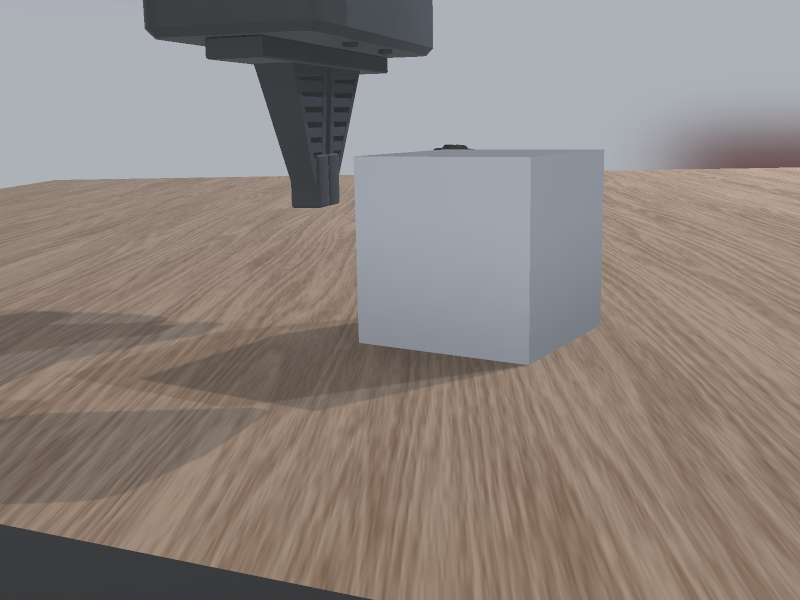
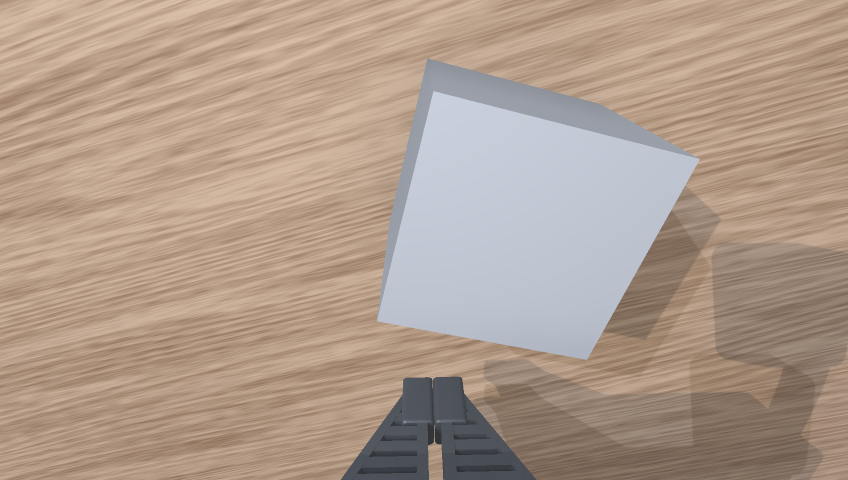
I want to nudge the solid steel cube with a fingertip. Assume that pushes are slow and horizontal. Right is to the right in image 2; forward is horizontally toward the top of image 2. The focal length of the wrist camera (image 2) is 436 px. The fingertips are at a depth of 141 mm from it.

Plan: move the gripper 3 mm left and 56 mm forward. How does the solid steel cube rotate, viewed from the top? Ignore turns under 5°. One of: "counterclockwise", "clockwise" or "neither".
clockwise
